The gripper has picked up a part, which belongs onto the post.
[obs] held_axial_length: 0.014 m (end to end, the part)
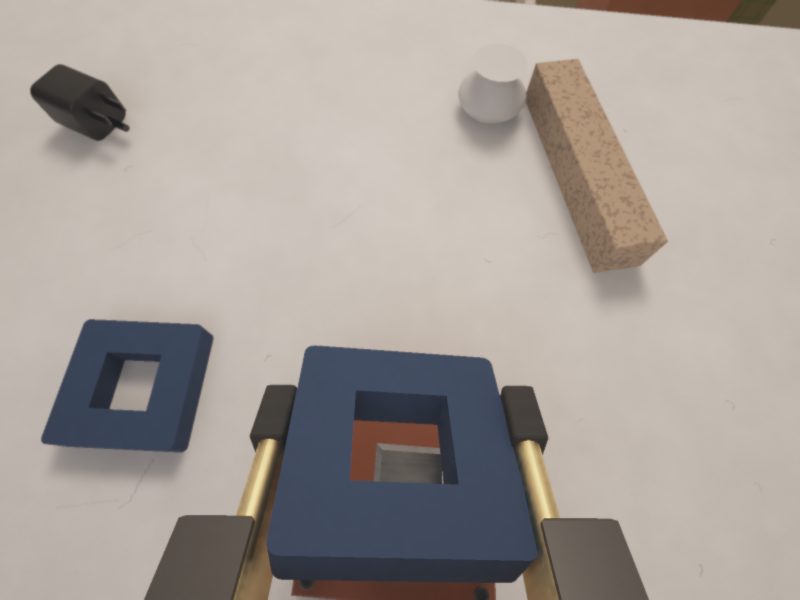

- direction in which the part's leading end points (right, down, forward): [-0.13, 0.76, 0.63]
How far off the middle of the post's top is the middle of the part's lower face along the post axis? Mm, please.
Unclear from nearly end-on: probably 8 to 24 mm. A look from the side would settle it.
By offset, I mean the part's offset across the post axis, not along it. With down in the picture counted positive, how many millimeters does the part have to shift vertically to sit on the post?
5.8 mm
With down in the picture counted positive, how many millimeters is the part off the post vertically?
-5.8 mm
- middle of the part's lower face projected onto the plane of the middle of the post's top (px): [396, 465]
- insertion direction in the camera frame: [-0.01, 0.40, 0.92]
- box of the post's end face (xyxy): [376, 449, 442, 522]
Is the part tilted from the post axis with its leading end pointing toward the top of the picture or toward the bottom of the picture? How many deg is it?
26° down
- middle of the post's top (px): [410, 485]
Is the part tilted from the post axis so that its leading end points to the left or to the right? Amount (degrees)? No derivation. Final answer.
7° left
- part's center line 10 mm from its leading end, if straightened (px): [396, 460]
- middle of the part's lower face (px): [396, 462]
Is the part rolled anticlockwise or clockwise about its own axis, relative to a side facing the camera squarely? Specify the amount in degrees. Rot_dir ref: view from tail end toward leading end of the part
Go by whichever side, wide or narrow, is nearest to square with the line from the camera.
14° anticlockwise
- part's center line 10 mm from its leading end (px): [401, 442]
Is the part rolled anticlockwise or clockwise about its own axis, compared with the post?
anticlockwise
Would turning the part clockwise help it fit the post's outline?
Yes.
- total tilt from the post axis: 28°
